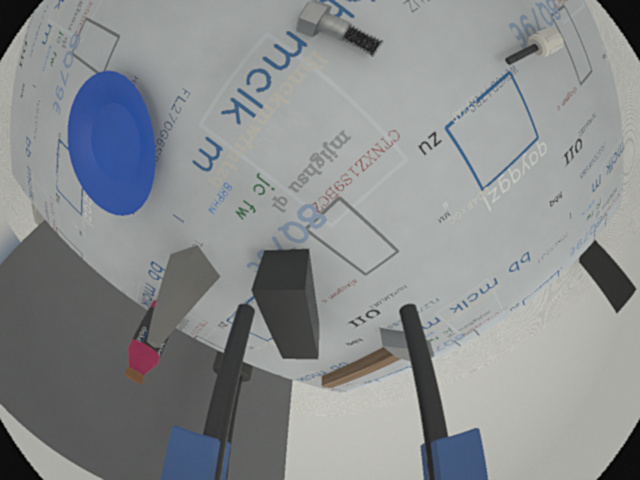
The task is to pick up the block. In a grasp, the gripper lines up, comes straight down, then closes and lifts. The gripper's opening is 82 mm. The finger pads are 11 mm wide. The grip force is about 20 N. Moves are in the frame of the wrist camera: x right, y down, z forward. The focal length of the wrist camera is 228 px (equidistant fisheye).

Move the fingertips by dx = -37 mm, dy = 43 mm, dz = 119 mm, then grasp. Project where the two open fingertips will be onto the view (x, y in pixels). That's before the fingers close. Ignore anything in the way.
(254, 312) and (326, 315)

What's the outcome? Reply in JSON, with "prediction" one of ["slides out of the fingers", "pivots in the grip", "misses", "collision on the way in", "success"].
{"prediction": "success"}
